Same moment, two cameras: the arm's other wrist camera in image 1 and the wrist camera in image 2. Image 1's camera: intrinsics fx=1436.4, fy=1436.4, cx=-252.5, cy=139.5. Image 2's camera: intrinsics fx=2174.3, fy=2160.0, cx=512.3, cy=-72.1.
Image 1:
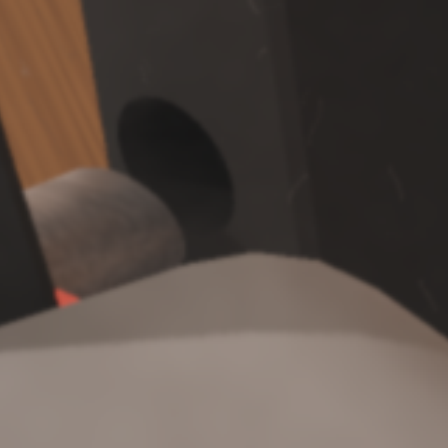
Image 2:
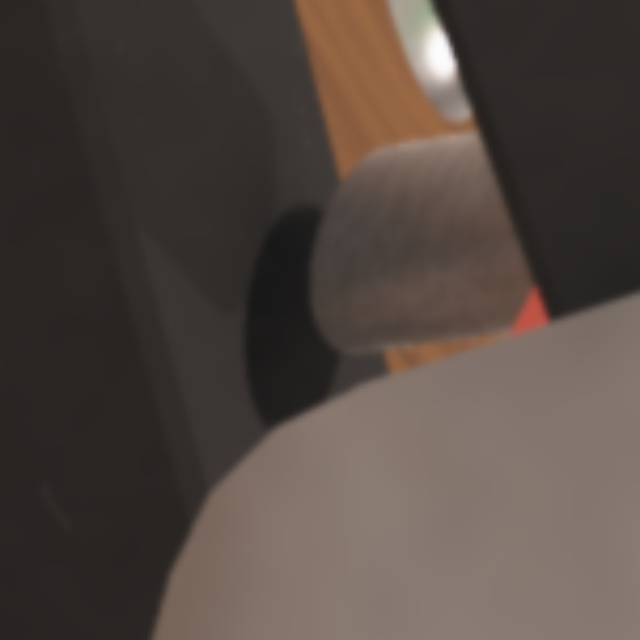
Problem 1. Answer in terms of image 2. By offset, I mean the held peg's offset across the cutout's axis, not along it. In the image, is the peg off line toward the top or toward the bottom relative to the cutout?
Toward the top

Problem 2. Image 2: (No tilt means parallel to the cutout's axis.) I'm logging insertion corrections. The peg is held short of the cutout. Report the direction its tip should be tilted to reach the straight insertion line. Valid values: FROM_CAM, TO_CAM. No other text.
TO_CAM

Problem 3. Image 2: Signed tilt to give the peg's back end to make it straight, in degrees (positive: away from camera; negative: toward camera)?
+10°

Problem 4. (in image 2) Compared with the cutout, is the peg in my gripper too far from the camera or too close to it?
It's too close to the camera.

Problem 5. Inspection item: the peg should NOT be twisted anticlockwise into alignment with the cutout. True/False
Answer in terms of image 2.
True

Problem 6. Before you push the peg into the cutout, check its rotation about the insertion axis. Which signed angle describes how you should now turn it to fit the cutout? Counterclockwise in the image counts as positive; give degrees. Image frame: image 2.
-2°
